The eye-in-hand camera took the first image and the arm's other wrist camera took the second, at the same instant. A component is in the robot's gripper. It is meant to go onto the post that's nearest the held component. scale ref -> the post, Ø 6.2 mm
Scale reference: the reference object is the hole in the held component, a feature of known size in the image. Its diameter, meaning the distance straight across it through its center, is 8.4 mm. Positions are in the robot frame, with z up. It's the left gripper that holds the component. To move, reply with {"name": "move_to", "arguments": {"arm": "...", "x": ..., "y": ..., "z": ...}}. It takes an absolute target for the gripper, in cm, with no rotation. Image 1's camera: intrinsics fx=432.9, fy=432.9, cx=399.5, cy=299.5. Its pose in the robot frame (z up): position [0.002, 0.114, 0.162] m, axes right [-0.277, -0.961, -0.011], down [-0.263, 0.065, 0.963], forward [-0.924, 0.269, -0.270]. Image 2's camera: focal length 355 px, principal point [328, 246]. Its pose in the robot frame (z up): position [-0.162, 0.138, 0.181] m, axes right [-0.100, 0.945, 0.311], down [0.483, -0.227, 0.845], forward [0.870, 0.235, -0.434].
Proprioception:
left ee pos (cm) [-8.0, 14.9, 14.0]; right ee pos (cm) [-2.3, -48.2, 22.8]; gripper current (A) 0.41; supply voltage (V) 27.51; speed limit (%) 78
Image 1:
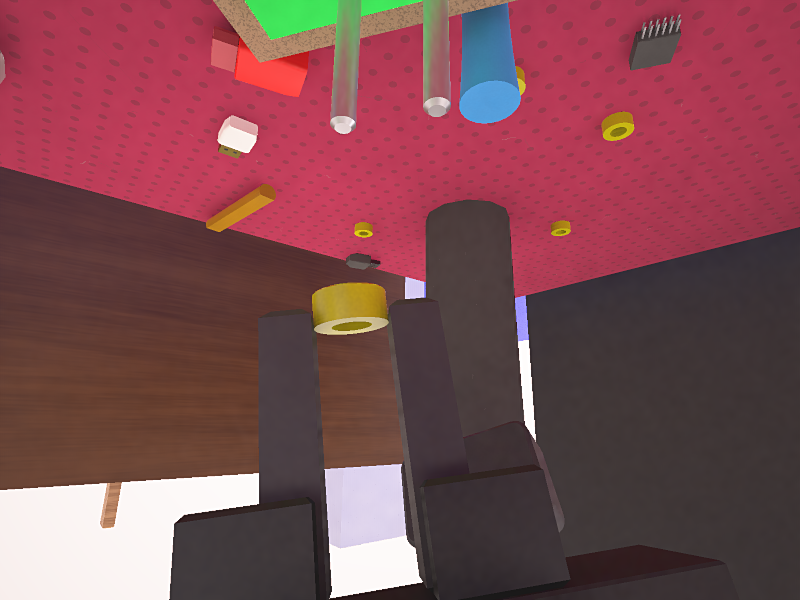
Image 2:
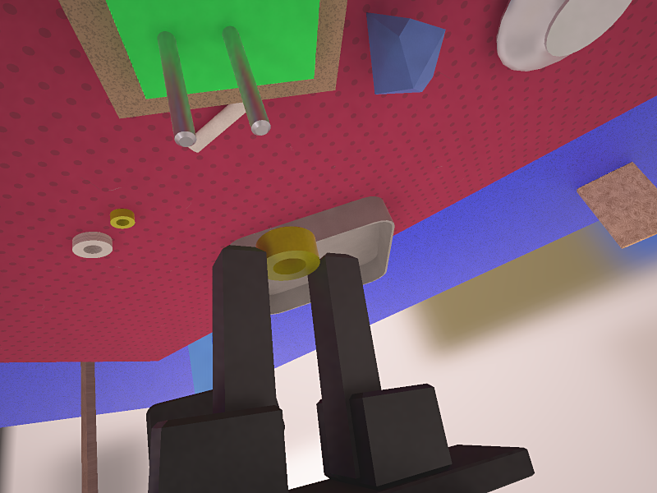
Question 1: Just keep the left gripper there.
{"name": "move_to", "arguments": {"arm": "left", "x": -8.0, "y": 14.9, "z": 14.0}}
